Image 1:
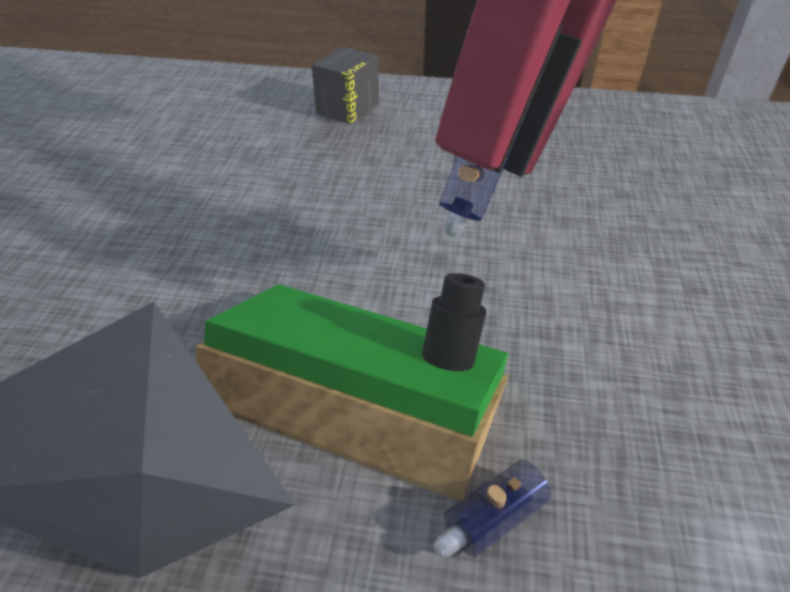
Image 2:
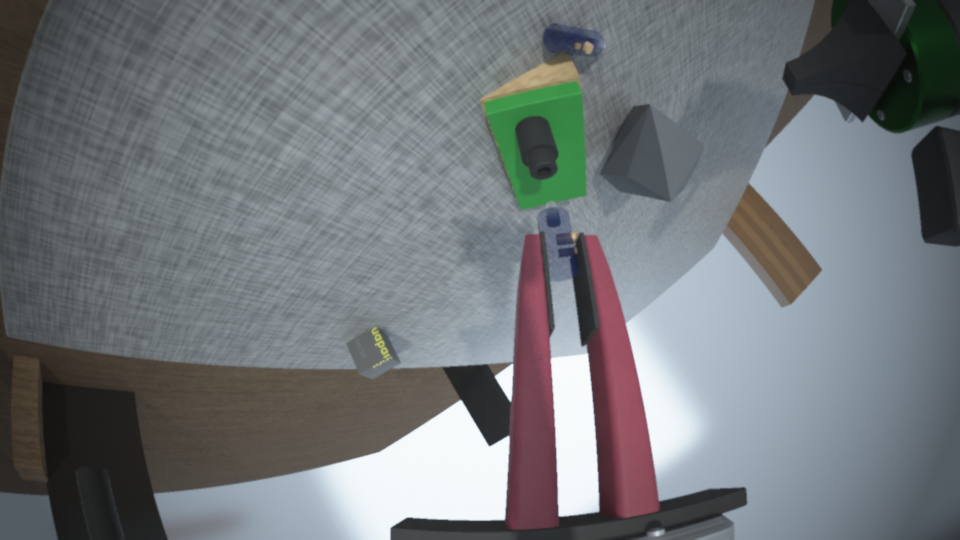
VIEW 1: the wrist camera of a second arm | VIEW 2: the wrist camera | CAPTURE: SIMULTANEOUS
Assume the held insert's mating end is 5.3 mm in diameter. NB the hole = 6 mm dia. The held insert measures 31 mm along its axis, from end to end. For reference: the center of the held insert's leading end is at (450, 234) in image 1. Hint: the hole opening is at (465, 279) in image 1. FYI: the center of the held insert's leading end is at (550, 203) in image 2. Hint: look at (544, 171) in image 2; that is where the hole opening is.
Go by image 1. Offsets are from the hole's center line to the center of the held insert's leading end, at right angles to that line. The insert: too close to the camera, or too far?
Too far
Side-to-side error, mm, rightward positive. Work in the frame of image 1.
-6 mm
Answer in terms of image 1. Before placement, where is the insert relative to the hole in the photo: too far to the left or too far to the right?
It's too far to the left.
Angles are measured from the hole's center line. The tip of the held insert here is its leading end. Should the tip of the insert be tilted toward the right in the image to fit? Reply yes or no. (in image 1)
yes
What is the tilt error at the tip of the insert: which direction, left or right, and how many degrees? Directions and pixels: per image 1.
Left, 10.5°
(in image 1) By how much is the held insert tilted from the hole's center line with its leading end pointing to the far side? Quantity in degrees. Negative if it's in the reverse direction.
-1.7
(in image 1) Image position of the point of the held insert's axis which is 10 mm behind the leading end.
(464, 199)
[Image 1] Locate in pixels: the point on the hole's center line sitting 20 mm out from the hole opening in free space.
(480, 207)
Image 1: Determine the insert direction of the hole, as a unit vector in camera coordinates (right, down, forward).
[-0.16, 0.92, 0.36]
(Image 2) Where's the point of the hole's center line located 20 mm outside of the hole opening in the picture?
(555, 215)
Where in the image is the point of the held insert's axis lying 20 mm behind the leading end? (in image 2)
(557, 245)
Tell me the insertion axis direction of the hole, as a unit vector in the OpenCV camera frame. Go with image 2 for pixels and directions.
[-0.11, -0.92, 0.38]
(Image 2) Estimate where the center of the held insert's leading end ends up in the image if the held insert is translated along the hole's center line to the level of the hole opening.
(545, 181)
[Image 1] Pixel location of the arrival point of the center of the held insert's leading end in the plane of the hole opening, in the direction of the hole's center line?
(442, 273)
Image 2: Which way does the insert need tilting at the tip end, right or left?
Left
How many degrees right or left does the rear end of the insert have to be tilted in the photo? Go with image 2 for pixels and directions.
3.5° right.
